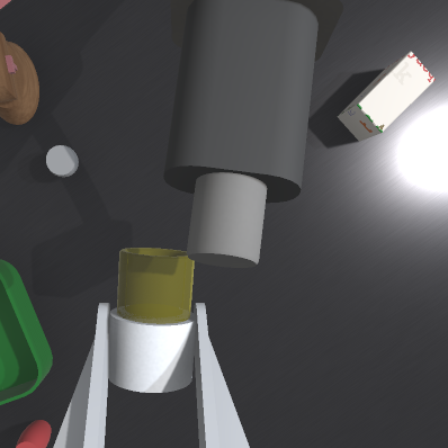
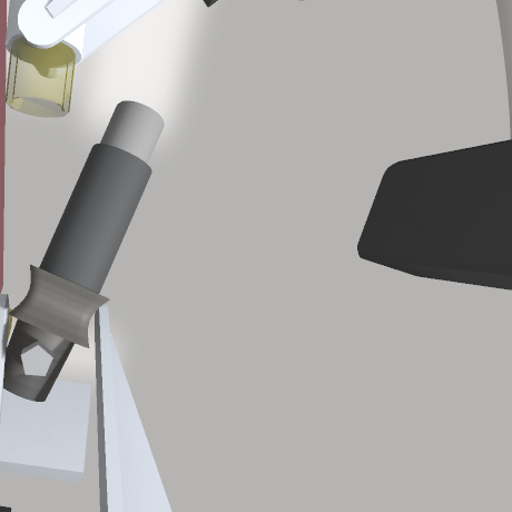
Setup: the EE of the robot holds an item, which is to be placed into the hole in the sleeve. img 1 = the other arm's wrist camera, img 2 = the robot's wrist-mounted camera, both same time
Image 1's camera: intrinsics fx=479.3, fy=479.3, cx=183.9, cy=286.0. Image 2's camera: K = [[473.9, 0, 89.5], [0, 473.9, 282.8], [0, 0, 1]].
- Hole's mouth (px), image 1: (157, 252)
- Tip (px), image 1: (222, 260)
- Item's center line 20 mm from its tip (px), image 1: (235, 151)
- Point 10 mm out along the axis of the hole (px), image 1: (160, 207)
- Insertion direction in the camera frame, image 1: [-0.07, 0.98, 0.18]
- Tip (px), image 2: (140, 114)
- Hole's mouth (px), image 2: (37, 107)
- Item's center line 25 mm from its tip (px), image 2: (99, 208)
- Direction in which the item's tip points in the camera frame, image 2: [0.40, -0.92, 0.04]
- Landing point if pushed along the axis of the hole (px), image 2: (142, 105)
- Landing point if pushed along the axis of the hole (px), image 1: (220, 273)
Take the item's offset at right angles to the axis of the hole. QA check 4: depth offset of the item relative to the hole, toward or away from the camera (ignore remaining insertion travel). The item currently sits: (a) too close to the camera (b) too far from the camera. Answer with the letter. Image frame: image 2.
a
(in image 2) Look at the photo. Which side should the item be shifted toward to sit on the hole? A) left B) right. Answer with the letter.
A
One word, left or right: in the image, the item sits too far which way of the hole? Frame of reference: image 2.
right
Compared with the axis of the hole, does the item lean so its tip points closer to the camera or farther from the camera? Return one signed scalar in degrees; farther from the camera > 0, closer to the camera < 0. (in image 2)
4
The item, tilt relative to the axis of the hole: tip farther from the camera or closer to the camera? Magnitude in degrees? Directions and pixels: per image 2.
4° farther
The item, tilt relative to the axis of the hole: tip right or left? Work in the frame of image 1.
Left
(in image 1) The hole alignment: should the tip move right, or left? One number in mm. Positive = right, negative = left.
-13
